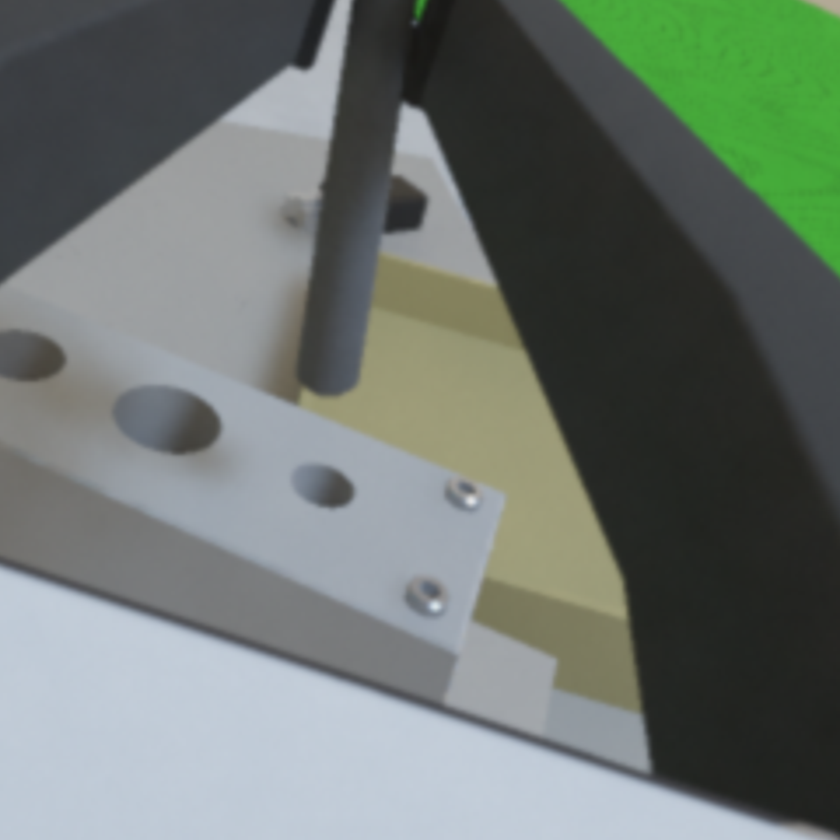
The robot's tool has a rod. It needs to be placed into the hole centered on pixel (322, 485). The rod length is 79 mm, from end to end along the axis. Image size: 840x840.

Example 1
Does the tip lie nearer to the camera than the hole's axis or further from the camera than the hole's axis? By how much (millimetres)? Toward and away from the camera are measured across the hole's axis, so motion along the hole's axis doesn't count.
8.3 mm nearer
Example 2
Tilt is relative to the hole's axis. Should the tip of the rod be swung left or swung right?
It should be swung left.
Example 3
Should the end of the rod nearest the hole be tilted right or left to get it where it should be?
left
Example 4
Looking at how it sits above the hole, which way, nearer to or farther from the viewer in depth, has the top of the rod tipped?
Toward the viewer
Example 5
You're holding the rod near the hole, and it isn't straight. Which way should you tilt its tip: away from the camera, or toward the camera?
toward
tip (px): [325, 384]
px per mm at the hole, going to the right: 7.4
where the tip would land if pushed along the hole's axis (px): [289, 516]
